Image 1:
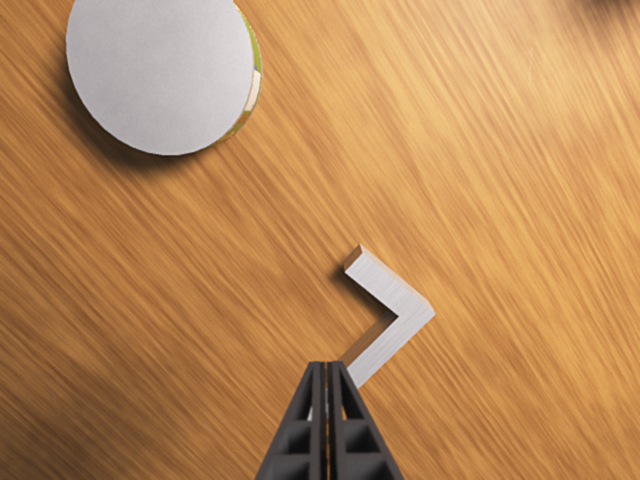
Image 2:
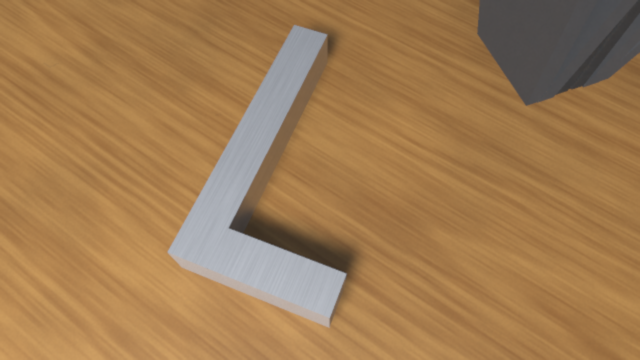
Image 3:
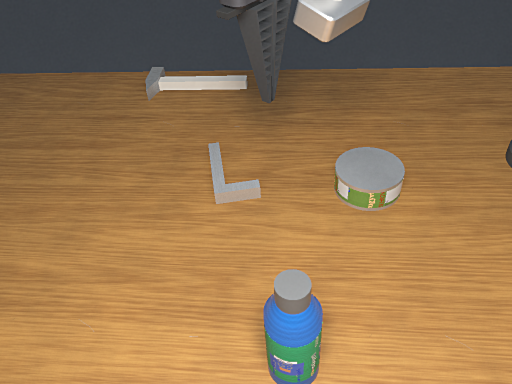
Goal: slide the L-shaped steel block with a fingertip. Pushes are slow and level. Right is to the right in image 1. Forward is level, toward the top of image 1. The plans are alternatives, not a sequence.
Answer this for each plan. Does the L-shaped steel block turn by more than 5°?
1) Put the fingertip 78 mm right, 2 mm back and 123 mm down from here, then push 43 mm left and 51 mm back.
No.
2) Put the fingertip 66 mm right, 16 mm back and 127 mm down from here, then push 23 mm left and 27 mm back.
No.
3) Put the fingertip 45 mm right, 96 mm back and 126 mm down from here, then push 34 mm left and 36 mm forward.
Yes.
